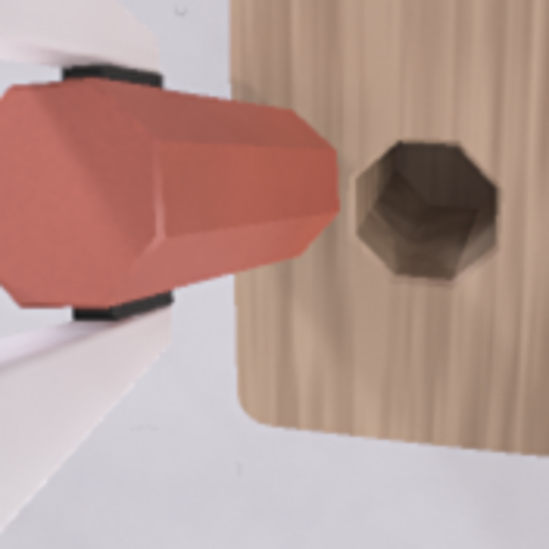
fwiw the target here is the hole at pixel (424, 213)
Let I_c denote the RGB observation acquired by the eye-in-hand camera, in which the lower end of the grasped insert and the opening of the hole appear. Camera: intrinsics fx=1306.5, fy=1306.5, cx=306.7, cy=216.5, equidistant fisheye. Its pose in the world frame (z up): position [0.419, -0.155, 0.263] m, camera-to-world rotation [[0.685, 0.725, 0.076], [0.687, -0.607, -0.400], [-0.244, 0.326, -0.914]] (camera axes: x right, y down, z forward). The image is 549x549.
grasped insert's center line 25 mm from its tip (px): (219, 186)
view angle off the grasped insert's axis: 16°
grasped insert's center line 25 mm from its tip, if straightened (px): (220, 238)
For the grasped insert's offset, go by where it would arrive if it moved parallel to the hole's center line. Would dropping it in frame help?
Yes
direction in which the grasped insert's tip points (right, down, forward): [0.25, -0.04, 0.97]
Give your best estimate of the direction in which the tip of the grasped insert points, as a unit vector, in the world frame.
[0.21, -0.20, -0.96]
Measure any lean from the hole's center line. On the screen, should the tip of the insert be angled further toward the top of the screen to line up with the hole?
Yes
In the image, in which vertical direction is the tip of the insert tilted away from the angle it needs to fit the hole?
Down
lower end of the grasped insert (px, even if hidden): (268, 184)
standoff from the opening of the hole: 9.6 mm
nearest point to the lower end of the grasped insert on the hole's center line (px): (414, 233)
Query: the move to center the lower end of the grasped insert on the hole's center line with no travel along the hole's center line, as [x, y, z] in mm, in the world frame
[21.0, 12.3, 0.0]
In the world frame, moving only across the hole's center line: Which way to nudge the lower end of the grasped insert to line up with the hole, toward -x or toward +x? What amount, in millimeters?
21.0 mm +x
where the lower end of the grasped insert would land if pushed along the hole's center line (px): (284, 166)
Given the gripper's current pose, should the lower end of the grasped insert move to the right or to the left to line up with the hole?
right
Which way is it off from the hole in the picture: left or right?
Left
